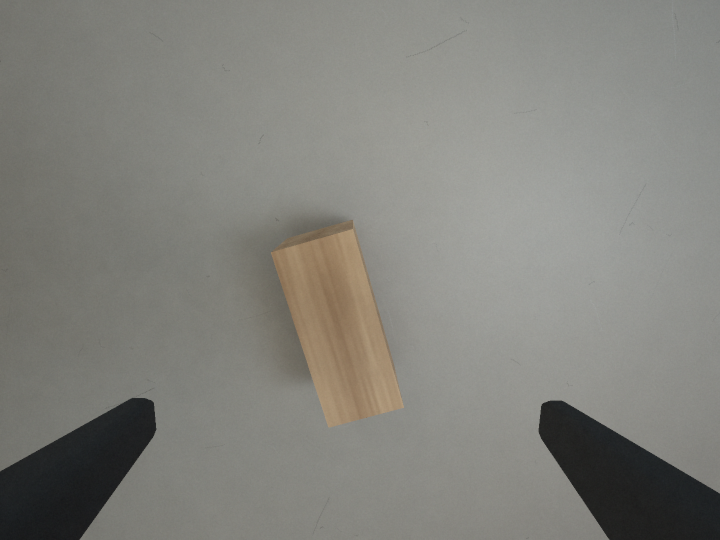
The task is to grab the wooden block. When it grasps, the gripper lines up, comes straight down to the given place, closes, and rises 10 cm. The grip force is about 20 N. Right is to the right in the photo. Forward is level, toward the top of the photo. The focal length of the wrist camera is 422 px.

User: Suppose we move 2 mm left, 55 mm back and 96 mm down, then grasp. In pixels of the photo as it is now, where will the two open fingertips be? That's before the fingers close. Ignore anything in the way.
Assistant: (243, 412) and (449, 413)

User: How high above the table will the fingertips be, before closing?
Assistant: 22 mm

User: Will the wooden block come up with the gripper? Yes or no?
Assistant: No
